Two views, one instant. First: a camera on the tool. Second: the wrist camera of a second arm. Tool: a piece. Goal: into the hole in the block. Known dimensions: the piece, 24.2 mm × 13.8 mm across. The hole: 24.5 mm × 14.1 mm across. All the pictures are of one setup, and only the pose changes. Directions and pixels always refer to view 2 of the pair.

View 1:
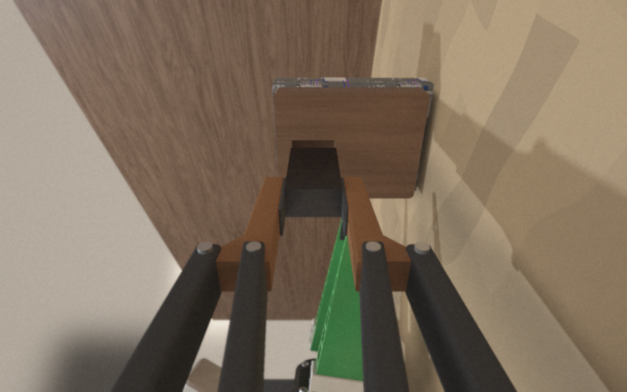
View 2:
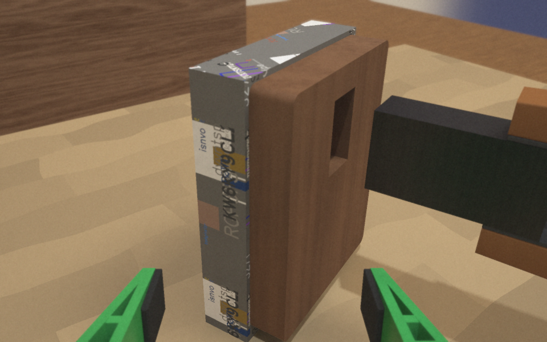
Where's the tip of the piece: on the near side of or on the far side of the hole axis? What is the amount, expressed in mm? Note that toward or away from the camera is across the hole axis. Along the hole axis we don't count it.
0 mm
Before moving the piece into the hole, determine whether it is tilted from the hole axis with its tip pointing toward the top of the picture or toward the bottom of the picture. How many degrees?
0 degrees
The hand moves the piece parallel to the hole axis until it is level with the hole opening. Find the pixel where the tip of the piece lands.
(341, 132)
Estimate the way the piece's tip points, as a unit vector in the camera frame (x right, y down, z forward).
[-0.85, -0.27, 0.45]

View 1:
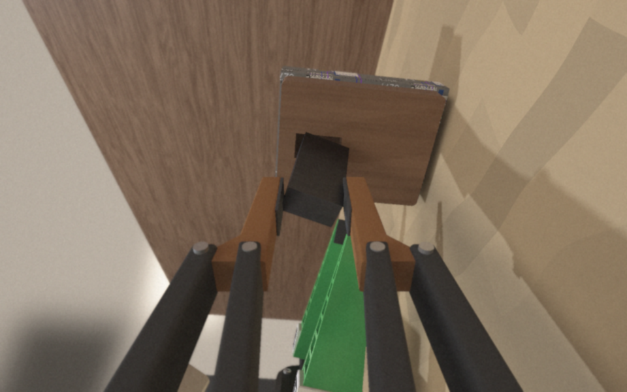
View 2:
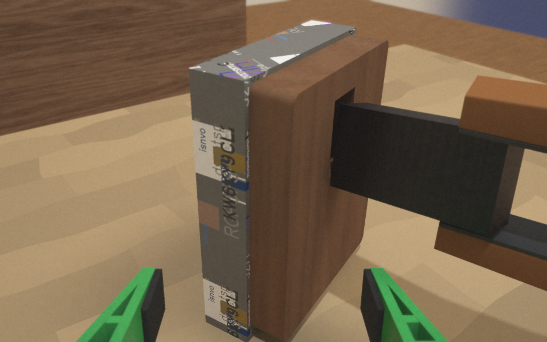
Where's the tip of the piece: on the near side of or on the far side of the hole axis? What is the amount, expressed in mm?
1 mm to the far side
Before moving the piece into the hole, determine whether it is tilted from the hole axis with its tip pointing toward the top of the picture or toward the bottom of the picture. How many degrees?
1 degree down
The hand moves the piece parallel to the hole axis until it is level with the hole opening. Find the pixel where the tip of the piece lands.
(340, 141)
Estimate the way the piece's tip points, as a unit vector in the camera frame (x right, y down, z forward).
[-0.73, -0.24, 0.64]

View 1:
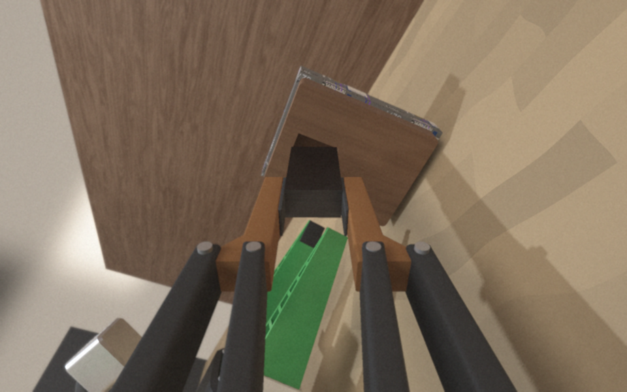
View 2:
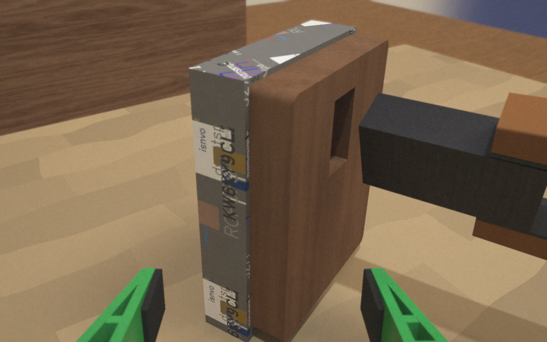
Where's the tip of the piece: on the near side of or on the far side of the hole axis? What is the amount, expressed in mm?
0 mm
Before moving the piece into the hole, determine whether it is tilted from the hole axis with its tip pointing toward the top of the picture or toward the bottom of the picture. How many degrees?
0 degrees
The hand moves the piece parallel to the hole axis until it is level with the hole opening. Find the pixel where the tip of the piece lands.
(341, 132)
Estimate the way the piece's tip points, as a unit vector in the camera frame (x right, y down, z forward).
[-0.85, -0.27, 0.45]

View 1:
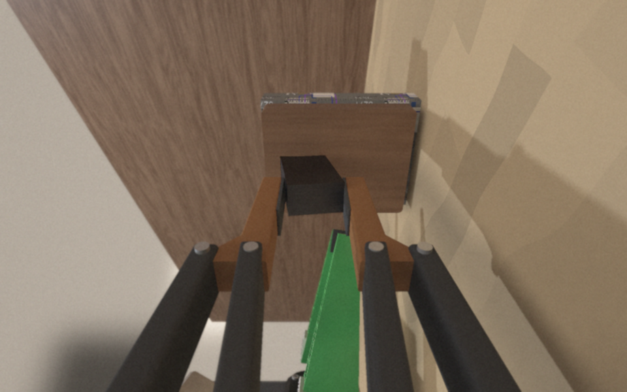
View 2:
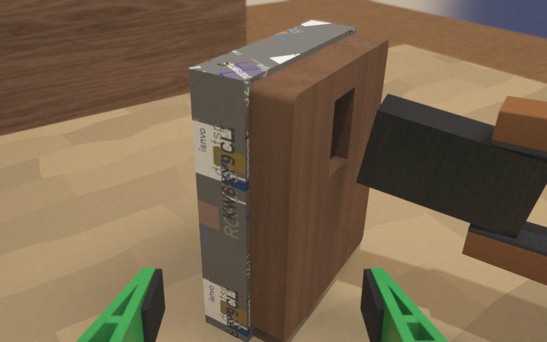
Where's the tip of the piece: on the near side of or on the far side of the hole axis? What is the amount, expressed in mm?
3 mm to the far side
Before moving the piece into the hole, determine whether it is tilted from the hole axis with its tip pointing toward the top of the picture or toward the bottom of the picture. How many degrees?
4 degrees up
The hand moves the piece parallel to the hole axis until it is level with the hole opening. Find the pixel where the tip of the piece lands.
(345, 131)
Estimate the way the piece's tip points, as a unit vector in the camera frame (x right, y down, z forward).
[-0.91, -0.33, 0.26]

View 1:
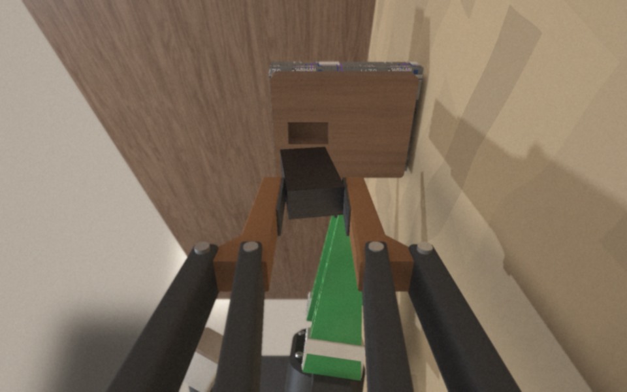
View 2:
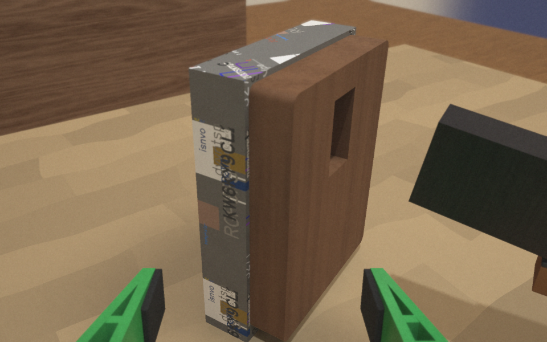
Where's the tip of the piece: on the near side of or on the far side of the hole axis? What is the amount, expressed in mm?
5 mm to the near side
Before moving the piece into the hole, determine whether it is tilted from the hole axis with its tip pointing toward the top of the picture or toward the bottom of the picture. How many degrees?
7 degrees up
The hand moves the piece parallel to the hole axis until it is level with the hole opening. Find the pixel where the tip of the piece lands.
(336, 129)
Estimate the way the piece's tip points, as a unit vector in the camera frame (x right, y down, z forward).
[-0.86, -0.38, 0.33]
